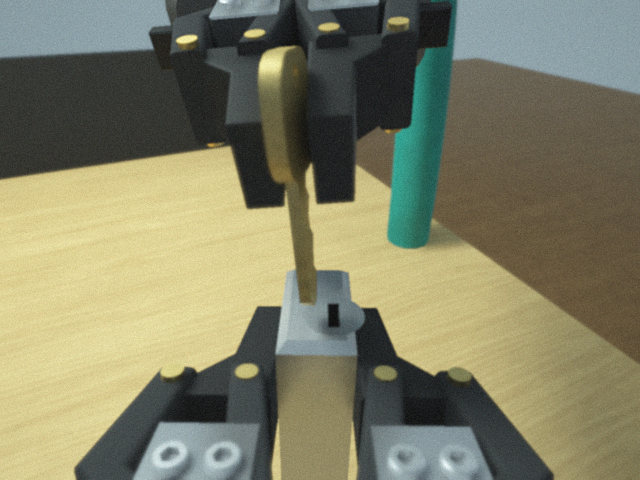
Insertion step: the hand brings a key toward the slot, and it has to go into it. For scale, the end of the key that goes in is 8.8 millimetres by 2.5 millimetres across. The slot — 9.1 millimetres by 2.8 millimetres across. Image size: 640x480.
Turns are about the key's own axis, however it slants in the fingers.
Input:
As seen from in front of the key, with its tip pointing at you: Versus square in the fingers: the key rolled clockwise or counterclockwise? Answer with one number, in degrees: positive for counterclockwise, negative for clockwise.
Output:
10
